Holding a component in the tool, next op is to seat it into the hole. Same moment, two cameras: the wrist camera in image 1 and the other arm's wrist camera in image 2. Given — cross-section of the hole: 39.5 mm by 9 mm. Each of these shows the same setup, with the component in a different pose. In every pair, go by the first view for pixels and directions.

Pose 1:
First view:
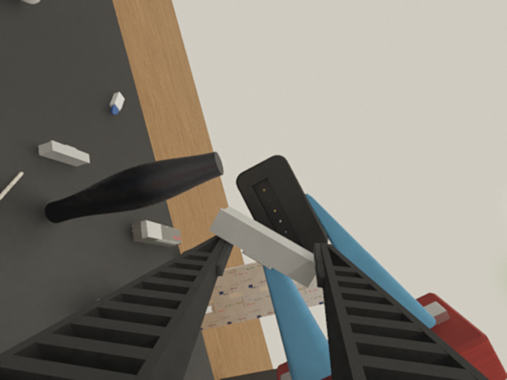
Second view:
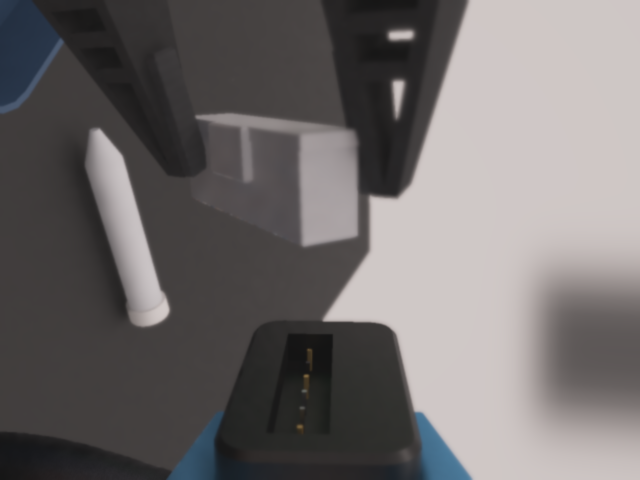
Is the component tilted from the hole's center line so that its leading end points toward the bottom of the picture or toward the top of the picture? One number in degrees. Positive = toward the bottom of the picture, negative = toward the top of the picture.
-3.1
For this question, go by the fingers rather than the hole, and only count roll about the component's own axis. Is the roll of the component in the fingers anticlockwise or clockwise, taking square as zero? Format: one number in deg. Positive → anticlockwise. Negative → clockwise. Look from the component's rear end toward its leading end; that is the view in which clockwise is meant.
-24.8
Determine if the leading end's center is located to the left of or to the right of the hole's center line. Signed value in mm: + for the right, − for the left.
-3.6
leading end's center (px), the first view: x=266, y=239

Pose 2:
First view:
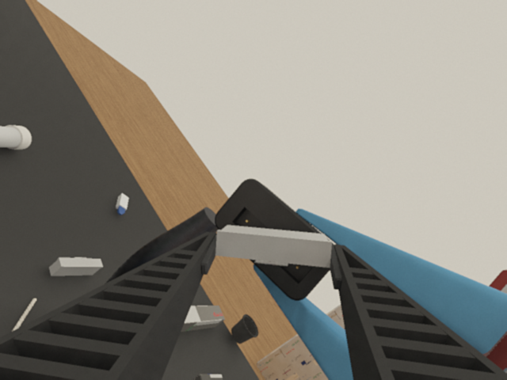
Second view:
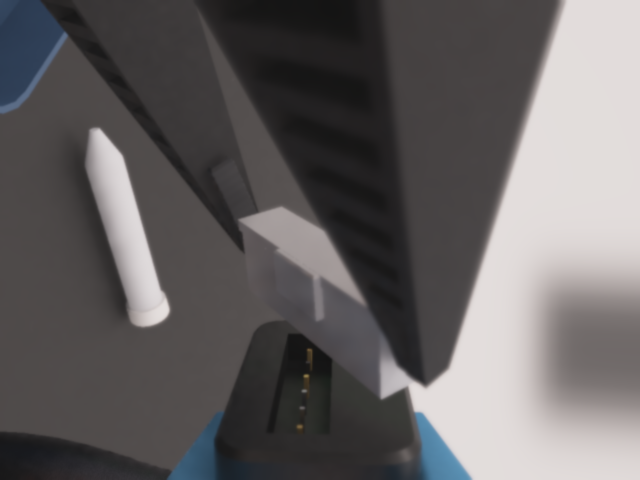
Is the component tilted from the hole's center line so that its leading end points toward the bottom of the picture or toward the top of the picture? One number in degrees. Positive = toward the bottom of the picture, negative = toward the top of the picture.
-11.0
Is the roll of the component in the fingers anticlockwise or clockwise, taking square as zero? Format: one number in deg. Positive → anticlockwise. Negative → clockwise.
0.0
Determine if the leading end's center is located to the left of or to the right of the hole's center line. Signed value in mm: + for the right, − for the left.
3.4
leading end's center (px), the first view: x=274, y=239

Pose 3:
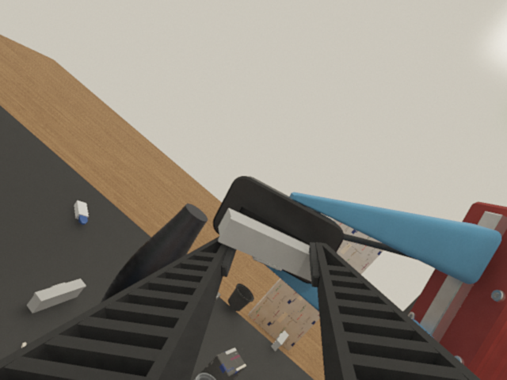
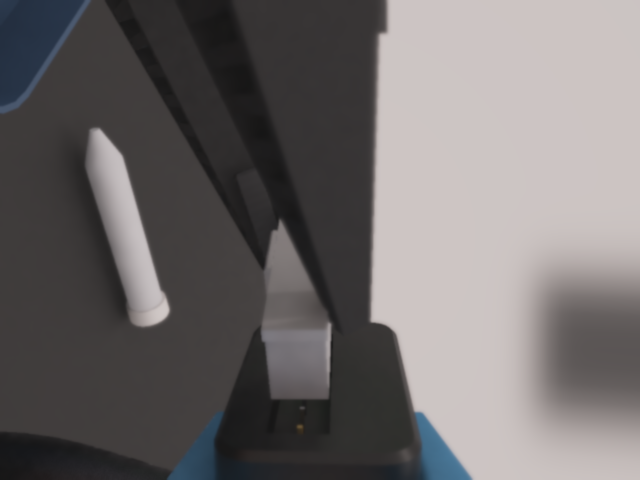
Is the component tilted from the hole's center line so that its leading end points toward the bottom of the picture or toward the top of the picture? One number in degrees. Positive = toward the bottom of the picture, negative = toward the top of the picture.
-10.8
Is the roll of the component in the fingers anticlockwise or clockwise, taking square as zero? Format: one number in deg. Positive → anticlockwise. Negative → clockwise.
-26.0
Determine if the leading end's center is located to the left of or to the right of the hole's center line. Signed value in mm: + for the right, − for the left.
-3.8
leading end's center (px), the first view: x=266, y=236
